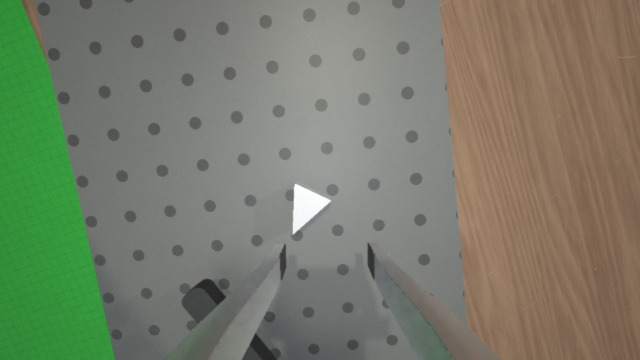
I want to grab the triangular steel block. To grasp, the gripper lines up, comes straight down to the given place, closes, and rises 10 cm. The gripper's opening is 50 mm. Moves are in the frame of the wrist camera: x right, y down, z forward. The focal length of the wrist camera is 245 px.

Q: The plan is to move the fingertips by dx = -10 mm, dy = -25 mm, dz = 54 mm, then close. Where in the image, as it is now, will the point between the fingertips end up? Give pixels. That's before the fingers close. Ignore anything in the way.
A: (312, 205)

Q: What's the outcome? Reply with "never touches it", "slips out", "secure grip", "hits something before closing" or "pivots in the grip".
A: secure grip
